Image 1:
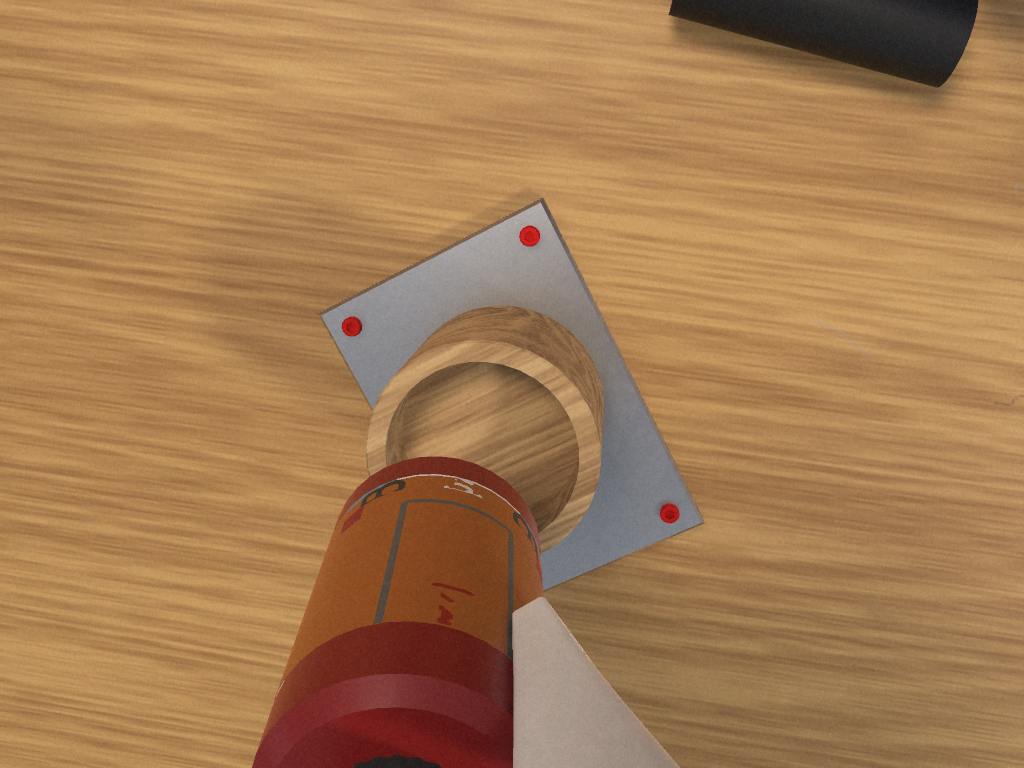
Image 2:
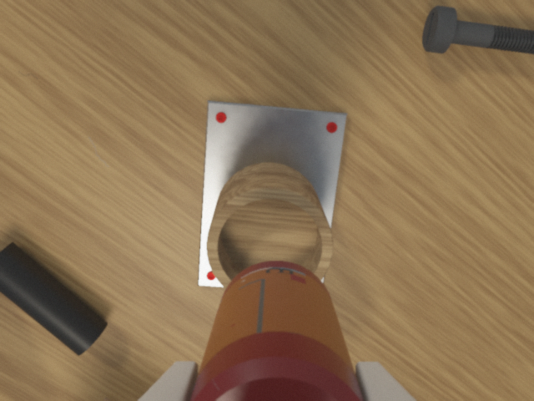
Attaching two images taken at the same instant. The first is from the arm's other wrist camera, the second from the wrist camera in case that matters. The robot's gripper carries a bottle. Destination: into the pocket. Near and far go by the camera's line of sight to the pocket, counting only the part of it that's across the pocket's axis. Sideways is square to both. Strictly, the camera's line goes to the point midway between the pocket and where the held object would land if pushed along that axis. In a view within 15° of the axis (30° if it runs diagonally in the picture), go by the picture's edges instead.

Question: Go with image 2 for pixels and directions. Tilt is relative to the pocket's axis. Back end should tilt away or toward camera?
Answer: away

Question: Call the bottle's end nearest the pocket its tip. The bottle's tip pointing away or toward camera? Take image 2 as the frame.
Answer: away

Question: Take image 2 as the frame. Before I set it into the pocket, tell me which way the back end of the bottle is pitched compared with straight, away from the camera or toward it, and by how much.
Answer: Toward the camera by 8°

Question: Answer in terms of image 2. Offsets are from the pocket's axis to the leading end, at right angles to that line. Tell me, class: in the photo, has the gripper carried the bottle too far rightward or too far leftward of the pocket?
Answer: It has carried it too far rightward.

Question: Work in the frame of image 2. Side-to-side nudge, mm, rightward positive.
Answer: -0.7 mm

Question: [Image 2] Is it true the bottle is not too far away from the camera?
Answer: No

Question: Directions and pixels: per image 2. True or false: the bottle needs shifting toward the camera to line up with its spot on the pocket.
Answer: True

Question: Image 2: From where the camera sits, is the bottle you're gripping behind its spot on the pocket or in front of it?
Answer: Behind
